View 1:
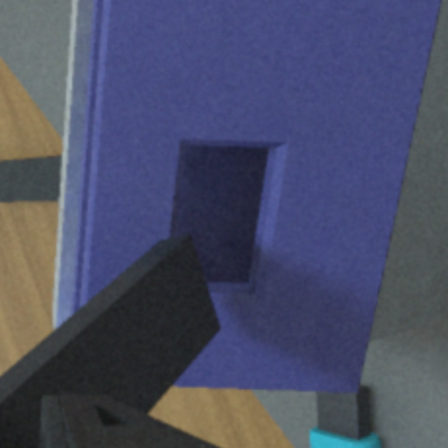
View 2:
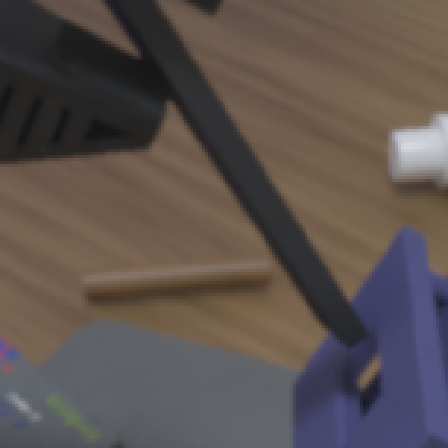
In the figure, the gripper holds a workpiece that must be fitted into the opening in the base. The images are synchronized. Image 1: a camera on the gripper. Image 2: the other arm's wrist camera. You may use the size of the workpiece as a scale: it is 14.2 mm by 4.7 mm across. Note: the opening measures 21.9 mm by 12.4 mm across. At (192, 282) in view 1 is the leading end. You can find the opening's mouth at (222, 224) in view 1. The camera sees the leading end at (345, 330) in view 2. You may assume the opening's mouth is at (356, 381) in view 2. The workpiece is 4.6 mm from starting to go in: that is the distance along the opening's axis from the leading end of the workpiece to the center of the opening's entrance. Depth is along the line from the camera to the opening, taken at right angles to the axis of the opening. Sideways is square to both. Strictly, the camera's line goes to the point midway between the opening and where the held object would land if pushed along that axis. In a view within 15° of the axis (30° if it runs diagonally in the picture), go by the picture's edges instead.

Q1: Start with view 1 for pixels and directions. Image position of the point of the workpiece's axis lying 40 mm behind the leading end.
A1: (63, 411)

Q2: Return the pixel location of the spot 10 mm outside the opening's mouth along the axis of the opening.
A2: (237, 251)

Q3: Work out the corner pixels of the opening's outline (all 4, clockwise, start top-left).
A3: (187, 147), (279, 149), (255, 297), (170, 294)

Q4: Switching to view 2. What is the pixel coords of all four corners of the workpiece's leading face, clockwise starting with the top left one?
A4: (324, 324), (338, 312), (366, 336), (351, 348)

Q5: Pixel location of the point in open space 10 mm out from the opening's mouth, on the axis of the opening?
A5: (307, 357)

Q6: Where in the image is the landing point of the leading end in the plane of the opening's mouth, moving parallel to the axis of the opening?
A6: (367, 341)

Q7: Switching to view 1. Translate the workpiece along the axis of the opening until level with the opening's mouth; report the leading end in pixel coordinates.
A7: (186, 269)

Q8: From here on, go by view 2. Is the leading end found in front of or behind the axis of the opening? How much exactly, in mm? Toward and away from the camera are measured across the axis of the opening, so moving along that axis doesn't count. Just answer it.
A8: Behind, 4 mm

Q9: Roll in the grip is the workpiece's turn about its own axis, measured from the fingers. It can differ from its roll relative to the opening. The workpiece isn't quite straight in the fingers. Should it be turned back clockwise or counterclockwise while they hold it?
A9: It should be turned back clockwise, 25 degrees.

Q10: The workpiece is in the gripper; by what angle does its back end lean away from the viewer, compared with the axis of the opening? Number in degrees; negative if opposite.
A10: -15

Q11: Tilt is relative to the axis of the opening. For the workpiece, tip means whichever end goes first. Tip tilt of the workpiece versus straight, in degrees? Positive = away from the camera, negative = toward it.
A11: +15°

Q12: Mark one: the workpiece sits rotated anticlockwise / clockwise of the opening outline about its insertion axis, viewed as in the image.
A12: anticlockwise

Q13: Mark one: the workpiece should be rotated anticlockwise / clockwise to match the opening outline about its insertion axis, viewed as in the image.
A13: clockwise

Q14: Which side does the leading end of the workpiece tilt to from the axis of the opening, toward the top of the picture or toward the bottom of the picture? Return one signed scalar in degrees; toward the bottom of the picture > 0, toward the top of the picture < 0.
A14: 26

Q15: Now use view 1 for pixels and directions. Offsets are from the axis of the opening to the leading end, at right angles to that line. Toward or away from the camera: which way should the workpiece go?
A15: Toward the camera

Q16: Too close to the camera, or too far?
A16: Too far.

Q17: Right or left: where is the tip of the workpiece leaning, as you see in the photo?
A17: right

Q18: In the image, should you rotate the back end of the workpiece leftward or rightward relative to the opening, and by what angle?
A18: Rightward, 26°
